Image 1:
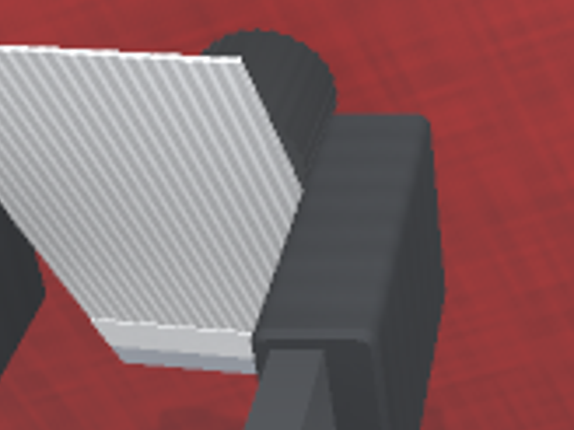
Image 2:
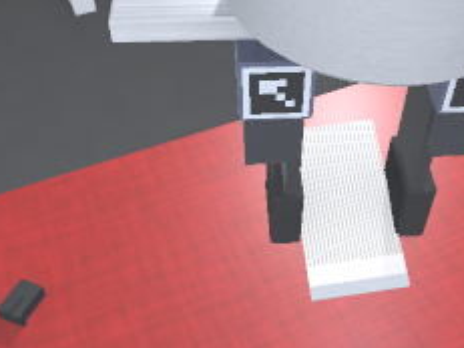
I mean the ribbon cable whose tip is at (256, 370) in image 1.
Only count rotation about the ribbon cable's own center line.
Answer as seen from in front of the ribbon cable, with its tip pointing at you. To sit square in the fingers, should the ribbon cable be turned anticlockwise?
No
